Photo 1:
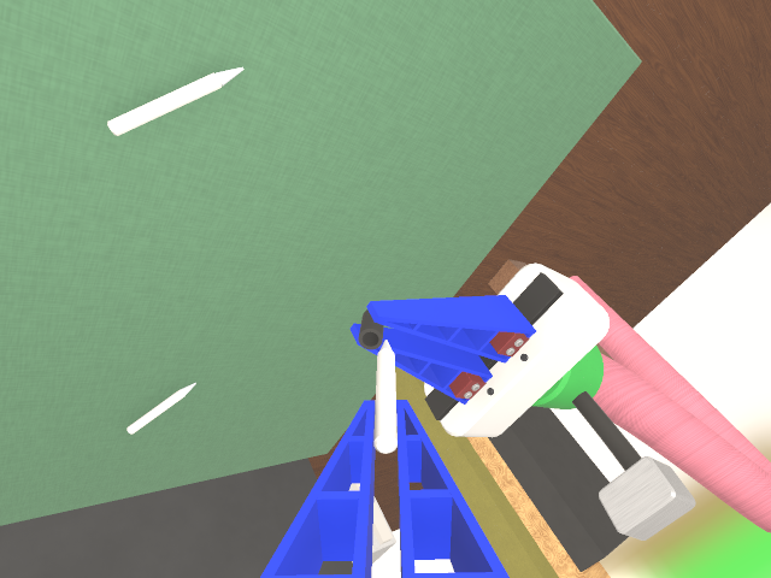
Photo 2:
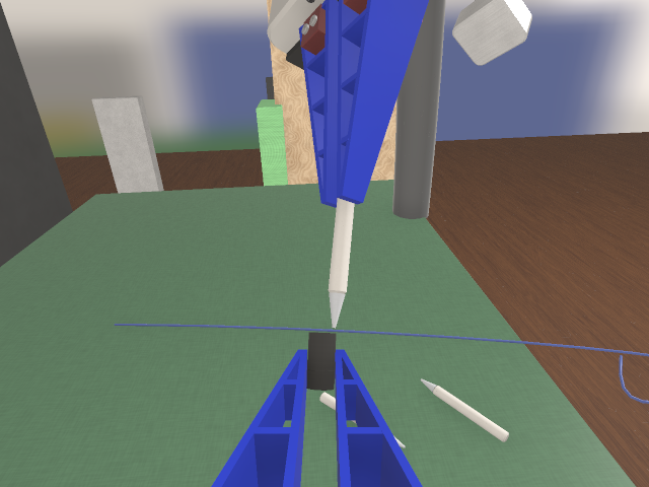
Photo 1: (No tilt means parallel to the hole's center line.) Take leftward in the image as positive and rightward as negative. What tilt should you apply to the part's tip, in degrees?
-2°
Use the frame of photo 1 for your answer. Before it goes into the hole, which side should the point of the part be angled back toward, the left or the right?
It should be angled back toward the right.
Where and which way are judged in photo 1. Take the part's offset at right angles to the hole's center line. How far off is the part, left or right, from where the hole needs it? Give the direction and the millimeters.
8.0 mm right
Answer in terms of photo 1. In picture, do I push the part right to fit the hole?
No
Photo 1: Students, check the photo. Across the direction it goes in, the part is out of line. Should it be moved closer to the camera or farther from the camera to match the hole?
Farther
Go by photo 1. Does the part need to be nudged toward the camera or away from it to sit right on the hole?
Away from it
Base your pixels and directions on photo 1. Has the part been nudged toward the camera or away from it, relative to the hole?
Toward it
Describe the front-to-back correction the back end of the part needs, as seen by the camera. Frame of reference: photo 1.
Leaning away from the camera
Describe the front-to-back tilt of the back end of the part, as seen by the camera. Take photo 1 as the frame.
Leaning toward the camera
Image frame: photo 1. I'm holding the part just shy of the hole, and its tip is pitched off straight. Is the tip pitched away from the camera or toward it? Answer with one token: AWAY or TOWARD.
AWAY
